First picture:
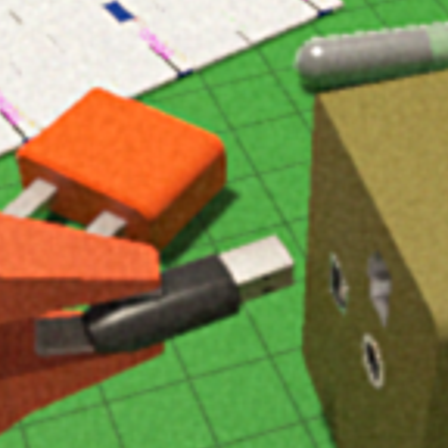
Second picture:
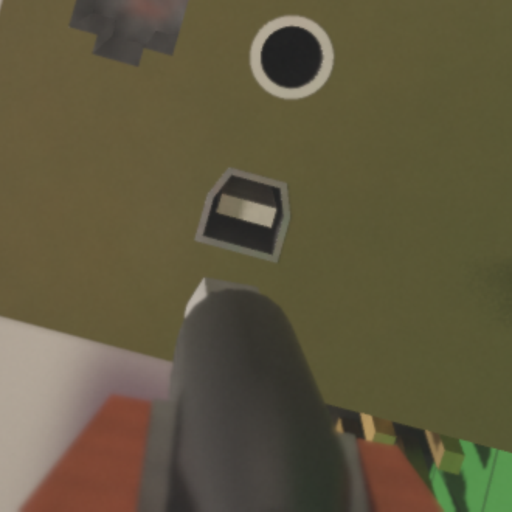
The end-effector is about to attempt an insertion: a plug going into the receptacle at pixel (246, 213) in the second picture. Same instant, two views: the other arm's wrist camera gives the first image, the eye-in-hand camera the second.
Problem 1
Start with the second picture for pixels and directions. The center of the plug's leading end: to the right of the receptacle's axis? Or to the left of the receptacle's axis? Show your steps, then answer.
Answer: Tip at x=224, y=318, receptacle at x=246, y=213
Gap along the axis ≈ 7.6 mm
Pushed straight in, it lands at x=223, y=283
Its miss has a component of 26.1 px to the left
Scale that way ≈ 8.92 px/mm
Offset = 26.1 / 8.92 = 2.9 mm
Final answer: Left
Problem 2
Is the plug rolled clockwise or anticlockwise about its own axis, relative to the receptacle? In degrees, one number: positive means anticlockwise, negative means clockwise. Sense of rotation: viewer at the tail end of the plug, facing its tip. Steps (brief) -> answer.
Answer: Across its tip, its midline runs from x=185, y=311 to x=262, y=325
Matched to the receptacle, that would run from x=186, y=308 to x=261, y=328
So it's rolled about 4° anticlockwise
Final answer: 4
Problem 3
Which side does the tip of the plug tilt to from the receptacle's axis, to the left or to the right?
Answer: Left
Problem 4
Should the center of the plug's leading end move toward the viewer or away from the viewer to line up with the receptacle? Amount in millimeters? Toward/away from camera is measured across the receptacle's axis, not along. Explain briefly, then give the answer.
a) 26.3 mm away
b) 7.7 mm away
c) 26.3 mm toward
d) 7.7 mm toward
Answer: The second picture: tip at x=224, y=318, receptacle at x=246, y=213
The first picture: tip at x=285, y=262, receptacle at x=338, y=286
Let g be the gap along the axis, d the offset away from the second picture's camera, and s the offset to the right in the second picture
s ≈ -2.9 mm
In the second picture it looks 9.8 mm out along the axis: 0.36 g + 0.93 d + 0.04 s = 9.8
In the first picture it looks 8.7 mm out along the axis: 0.97 g + 0.22 d + 0.13 s = 8.7
Solving: g = 7.6 mm, d = 7.7 mm
Final answer: d
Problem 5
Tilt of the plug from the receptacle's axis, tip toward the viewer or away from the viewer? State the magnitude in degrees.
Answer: 10° away
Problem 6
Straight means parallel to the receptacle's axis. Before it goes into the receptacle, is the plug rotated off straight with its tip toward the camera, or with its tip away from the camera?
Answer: It's rotated with its tip away from the camera.
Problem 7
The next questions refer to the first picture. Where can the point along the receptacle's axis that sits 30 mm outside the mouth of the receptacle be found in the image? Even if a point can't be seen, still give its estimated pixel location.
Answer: x=179, y=319
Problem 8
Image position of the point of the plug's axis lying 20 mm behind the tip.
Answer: x=188, y=297
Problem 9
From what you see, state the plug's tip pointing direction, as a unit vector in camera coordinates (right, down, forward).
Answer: [0.92, -0.32, 0.22]
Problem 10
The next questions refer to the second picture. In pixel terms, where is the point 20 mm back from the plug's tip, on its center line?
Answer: x=239, y=410
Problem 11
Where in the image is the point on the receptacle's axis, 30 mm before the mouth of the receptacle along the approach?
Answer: x=261, y=374
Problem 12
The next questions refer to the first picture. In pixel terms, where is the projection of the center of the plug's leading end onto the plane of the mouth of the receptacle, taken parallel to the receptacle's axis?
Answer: x=324, y=254
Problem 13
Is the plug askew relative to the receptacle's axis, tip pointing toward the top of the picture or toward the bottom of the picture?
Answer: Up
